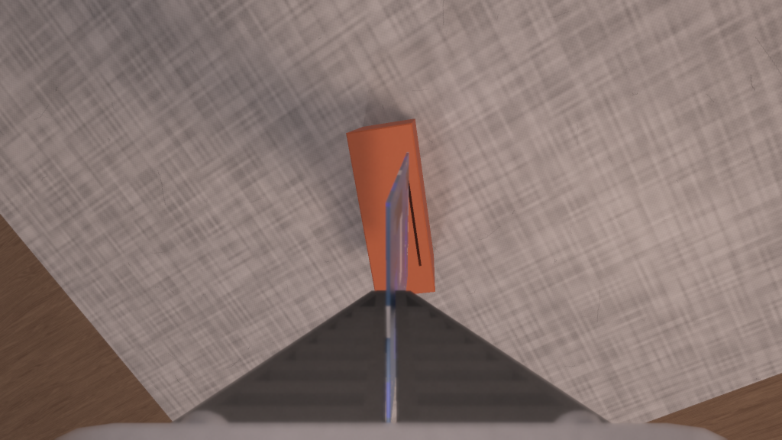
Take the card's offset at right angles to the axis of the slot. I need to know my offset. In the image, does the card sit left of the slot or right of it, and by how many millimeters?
Left of it, 1.4 mm
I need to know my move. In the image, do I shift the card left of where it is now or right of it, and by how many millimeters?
Right of it, 1.4 mm
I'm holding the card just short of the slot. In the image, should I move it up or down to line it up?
down
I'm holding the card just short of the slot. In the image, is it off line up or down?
up
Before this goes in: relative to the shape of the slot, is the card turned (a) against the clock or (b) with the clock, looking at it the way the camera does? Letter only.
b
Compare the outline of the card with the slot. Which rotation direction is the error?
Clockwise
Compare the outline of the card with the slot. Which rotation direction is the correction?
Counterclockwise
